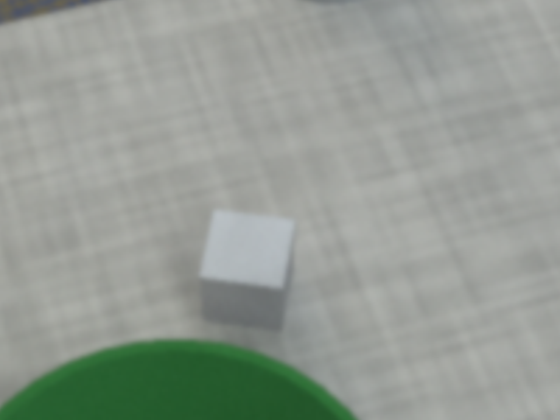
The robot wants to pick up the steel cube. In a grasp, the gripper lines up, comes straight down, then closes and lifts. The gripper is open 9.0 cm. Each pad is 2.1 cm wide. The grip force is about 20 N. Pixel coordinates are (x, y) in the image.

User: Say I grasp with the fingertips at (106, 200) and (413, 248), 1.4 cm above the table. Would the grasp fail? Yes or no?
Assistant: No
